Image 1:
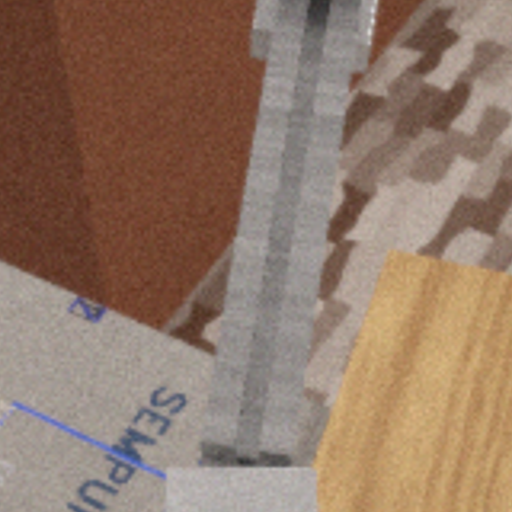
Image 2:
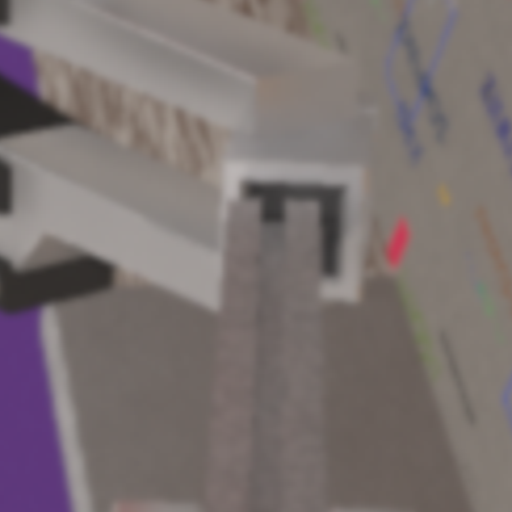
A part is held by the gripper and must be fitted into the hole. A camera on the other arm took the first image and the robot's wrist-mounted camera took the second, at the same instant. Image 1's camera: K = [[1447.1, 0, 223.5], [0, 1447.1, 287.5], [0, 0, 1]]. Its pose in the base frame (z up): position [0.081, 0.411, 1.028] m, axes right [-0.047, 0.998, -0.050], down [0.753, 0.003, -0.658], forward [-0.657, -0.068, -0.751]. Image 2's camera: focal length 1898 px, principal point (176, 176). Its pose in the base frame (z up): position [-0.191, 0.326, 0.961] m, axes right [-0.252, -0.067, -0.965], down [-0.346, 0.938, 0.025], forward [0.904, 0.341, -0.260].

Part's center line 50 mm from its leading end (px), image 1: (309, 73)
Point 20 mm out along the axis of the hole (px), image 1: (243, 307)
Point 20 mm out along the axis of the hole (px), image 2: (274, 301)
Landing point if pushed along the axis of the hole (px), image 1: (245, 477)
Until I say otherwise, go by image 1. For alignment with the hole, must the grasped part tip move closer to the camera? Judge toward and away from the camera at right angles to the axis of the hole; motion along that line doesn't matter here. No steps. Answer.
No
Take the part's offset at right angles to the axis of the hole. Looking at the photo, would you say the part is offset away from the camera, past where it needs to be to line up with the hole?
No
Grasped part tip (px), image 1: (246, 462)
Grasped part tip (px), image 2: (272, 240)
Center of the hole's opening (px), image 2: (291, 232)
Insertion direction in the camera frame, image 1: [-0.01, 0.95, -0.31]
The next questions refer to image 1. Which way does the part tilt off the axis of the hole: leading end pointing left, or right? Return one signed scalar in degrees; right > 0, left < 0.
-9
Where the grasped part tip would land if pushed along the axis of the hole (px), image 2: (273, 234)
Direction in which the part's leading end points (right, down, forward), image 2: [0.06, -0.46, 0.89]
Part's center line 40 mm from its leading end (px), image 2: (266, 455)
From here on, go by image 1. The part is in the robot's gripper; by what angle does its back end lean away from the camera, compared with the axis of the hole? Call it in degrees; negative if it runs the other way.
5
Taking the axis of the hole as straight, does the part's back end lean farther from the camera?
Yes
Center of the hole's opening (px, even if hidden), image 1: (241, 480)
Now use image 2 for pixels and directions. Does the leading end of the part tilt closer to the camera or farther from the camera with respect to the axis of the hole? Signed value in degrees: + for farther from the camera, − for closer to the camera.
-7
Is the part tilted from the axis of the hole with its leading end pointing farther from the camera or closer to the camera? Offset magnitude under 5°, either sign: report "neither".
Closer
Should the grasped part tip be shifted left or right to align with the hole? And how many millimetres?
Right, 1.9 mm
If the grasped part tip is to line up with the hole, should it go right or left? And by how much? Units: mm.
Right, 1.9 mm
